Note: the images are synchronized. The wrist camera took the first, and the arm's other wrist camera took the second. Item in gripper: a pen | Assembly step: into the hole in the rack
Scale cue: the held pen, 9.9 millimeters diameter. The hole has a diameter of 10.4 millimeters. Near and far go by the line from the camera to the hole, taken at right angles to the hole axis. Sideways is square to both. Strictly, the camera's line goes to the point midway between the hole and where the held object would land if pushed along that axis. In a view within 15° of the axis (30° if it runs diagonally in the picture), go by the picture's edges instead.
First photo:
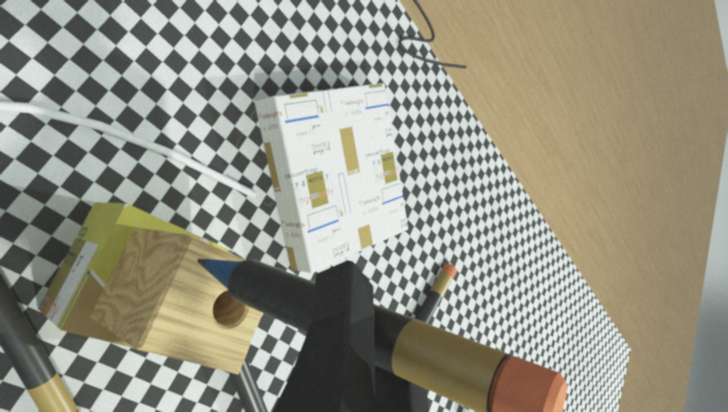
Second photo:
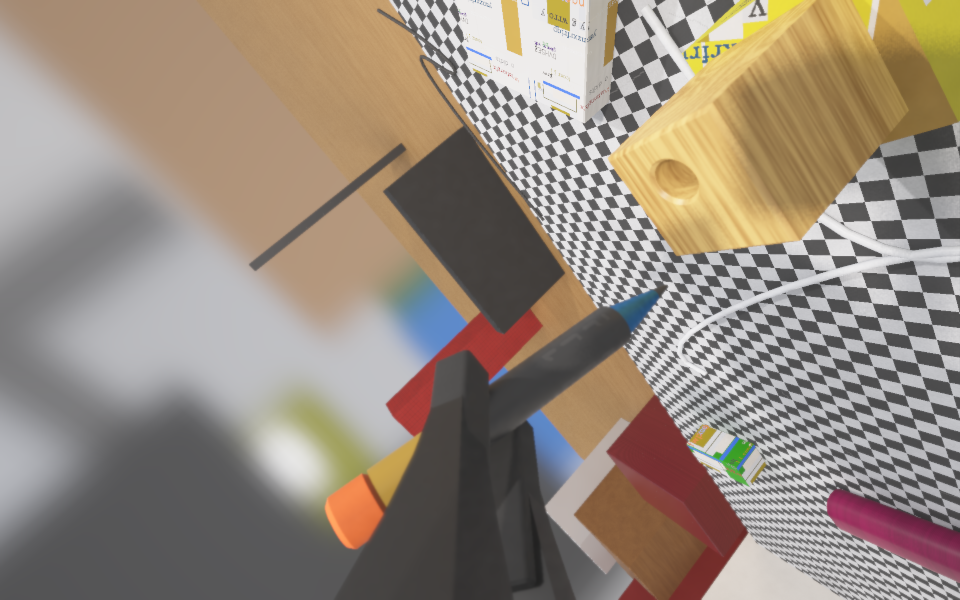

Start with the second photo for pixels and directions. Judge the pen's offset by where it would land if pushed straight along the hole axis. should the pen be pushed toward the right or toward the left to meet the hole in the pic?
toward the left
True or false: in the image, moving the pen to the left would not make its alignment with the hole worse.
True
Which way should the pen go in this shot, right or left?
It should go left.
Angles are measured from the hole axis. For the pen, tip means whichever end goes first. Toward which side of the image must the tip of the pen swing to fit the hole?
Left
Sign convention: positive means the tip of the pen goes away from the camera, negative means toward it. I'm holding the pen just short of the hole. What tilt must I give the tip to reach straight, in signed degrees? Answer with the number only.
-9.3
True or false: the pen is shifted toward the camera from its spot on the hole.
False
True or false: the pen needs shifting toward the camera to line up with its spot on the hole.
True
